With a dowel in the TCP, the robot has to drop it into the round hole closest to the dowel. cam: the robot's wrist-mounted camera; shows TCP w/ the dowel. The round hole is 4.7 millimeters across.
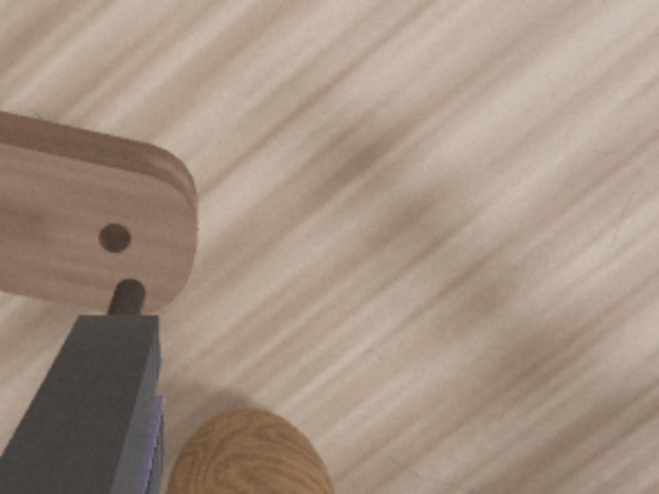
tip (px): [130, 292]
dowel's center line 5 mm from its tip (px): [125, 308]
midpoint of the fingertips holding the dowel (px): [125, 378]
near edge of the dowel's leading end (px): [132, 278]
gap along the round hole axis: 19.9 mm
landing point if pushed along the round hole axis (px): [136, 247]
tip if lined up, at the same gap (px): [105, 283]
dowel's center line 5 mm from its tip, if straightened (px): [128, 306]

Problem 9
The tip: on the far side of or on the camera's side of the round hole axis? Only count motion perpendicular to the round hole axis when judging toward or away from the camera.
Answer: far side

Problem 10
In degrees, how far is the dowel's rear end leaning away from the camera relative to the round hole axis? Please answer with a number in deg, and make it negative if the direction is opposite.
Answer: 4
